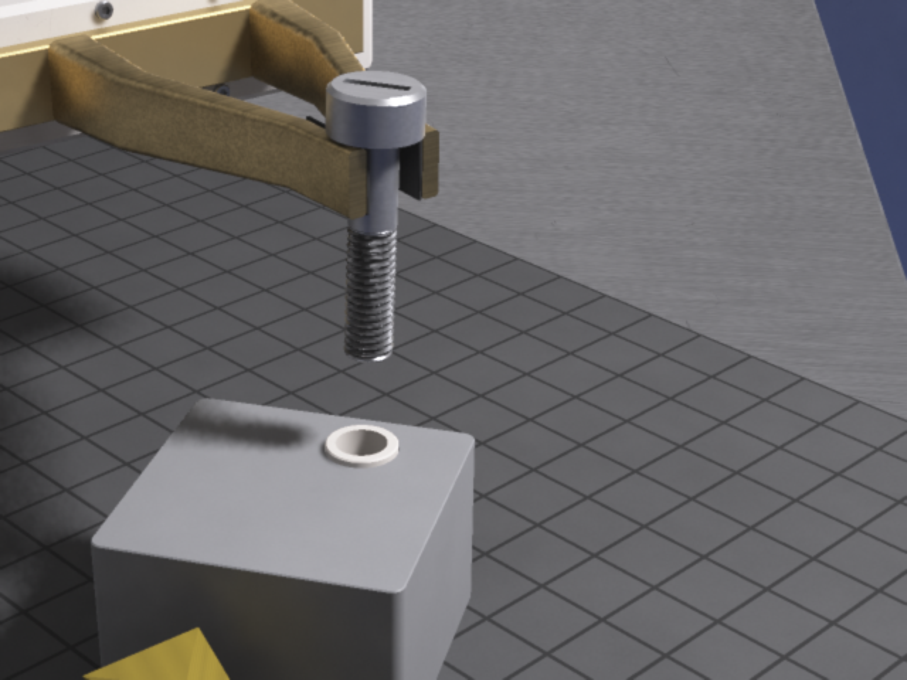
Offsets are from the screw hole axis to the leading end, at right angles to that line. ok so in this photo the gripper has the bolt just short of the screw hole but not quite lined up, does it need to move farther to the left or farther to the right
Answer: farther to the left
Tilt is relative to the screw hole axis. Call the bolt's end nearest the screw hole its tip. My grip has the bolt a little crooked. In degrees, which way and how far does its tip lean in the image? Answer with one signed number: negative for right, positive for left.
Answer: 2°
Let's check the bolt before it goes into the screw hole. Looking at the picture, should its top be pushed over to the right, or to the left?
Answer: Left
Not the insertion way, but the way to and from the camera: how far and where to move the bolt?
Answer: 2.2 mm closer to the camera
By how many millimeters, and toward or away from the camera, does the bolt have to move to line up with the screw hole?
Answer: 2.2 mm toward the camera.
